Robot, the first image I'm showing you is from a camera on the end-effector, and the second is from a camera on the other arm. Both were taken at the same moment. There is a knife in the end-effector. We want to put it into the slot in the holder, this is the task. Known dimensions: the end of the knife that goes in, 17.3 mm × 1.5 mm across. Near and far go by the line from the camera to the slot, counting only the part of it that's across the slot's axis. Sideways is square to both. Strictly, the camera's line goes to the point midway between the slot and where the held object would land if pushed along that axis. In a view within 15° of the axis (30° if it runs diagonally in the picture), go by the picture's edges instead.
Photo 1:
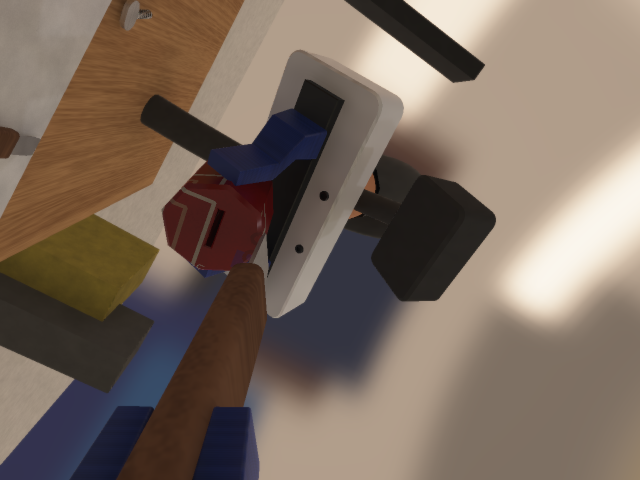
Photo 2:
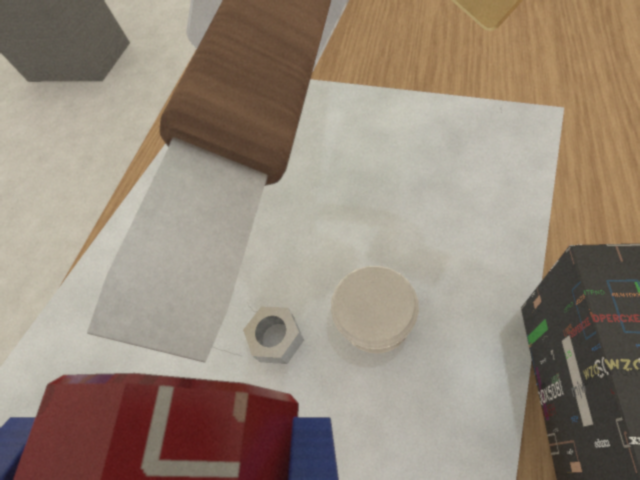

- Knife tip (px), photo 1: (266, 250)
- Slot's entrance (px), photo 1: (214, 229)
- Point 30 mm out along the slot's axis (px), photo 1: (191, 270)
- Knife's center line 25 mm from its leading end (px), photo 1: (255, 279)
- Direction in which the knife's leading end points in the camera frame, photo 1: [0.02, -0.37, 0.93]
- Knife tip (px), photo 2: (148, 348)
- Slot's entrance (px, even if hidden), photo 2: (190, 389)
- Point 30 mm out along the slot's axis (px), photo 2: (217, 244)
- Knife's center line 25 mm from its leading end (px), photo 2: (205, 200)
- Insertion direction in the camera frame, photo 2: [-0.04, 0.89, -0.46]
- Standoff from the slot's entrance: 2.8 mm
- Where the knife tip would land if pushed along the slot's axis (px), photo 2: (143, 369)
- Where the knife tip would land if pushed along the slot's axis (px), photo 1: (267, 247)
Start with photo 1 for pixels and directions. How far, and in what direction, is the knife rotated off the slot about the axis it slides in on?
26 degrees counterclockwise
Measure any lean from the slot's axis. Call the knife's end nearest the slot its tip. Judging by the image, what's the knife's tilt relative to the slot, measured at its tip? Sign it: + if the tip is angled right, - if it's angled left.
3°
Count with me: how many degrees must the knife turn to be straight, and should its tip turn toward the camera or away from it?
6 degrees, toward the camera.
